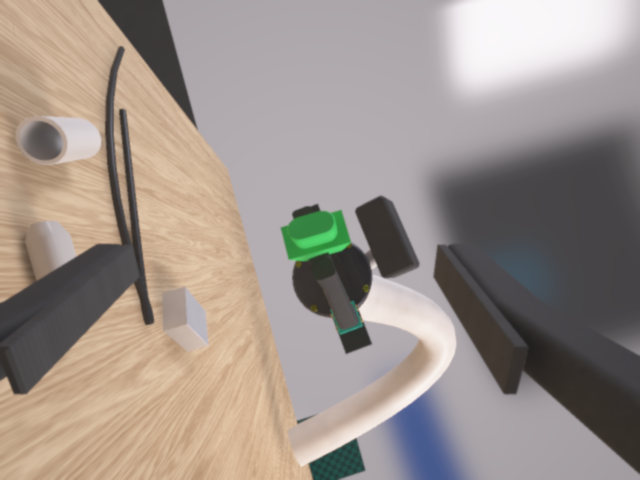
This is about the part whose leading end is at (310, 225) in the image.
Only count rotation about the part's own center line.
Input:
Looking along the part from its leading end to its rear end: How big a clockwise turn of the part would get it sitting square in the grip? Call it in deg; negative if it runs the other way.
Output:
-5.0
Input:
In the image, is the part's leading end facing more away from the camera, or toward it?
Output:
Toward
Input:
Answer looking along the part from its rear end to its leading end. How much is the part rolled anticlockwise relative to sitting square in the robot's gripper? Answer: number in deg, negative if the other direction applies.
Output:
+5.0
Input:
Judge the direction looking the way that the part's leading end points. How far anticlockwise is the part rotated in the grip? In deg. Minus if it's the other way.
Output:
+5.0
